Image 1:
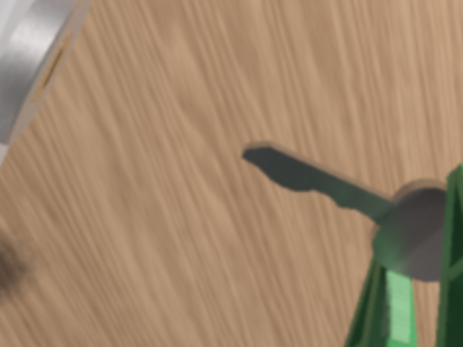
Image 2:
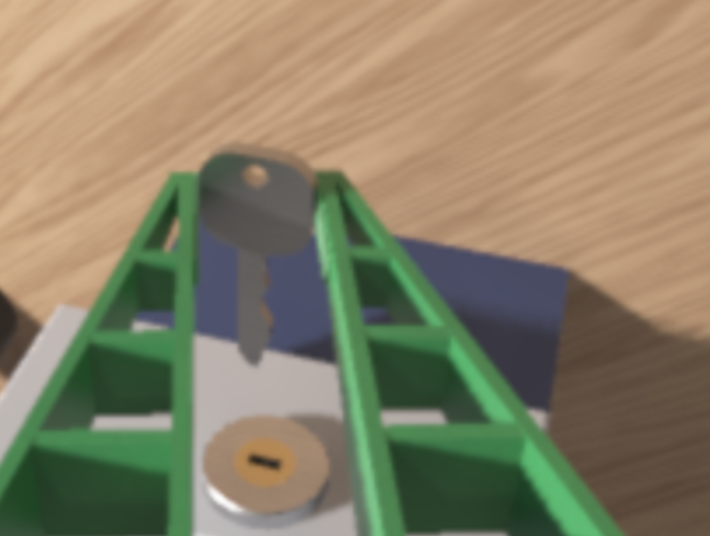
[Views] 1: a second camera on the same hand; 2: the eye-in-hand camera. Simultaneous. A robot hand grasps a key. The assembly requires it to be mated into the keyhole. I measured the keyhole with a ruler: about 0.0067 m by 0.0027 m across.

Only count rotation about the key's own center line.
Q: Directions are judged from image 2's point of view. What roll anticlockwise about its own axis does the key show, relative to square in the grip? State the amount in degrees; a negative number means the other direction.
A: -18.6
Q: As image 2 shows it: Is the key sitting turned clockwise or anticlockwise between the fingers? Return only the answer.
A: Clockwise
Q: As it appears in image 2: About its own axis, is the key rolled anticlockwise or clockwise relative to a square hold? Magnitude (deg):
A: Clockwise, 18.6 deg
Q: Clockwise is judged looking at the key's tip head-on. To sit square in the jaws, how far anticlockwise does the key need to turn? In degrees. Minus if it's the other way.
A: -18.6
